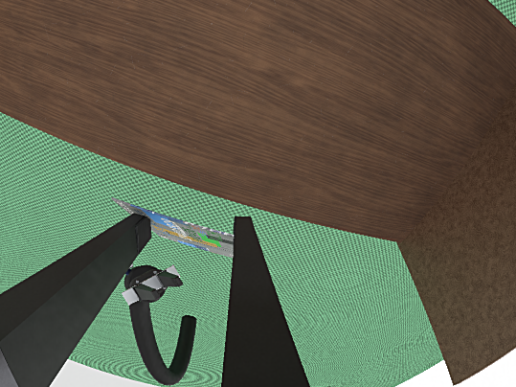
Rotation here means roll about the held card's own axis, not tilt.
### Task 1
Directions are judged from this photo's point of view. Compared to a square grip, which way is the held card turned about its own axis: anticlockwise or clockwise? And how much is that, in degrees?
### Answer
14 degrees clockwise

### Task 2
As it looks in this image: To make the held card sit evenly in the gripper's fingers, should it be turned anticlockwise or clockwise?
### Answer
Anticlockwise
